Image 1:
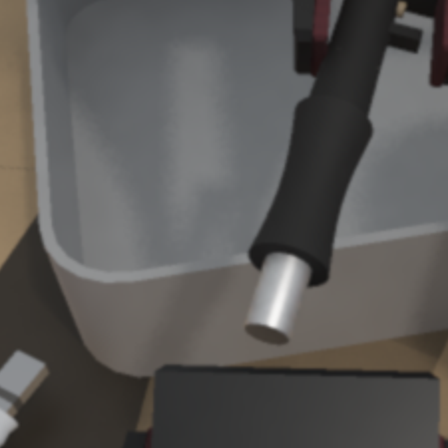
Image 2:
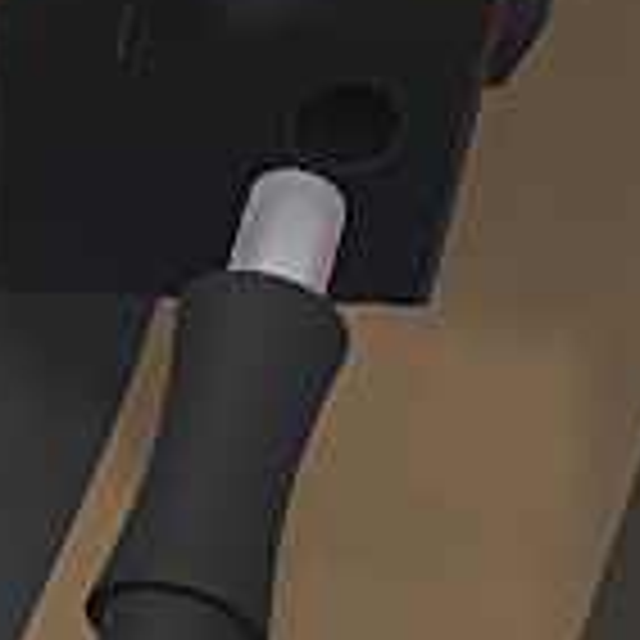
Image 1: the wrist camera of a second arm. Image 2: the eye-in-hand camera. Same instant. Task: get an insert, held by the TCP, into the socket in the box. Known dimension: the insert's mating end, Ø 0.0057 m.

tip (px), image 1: [266, 334]
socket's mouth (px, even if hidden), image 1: [237, 389]
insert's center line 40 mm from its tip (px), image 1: [355, 52]
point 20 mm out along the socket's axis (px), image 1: [242, 224]
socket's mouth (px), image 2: [346, 130]
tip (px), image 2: [298, 200]
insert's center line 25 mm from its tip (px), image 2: [196, 560]
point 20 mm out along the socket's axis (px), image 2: [366, 383]
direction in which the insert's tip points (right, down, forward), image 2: [0.25, -0.90, 0.36]
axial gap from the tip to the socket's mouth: 6.5 mm
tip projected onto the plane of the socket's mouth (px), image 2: [293, 122]
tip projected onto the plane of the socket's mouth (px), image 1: [265, 389]
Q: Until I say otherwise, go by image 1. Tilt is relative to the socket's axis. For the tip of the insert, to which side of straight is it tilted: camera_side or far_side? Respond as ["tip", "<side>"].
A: ["tip", "camera_side"]
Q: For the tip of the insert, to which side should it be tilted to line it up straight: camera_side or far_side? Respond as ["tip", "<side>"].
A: ["tip", "far_side"]
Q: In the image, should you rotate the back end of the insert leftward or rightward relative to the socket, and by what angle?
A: Leftward, 15°
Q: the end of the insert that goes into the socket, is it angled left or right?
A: left
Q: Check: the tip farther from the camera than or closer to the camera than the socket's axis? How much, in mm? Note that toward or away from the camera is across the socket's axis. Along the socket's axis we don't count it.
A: closer, 0.6 mm
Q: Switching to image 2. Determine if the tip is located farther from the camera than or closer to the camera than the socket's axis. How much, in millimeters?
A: closer, 1.1 mm
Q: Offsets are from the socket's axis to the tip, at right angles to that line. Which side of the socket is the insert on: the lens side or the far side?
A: the lens side
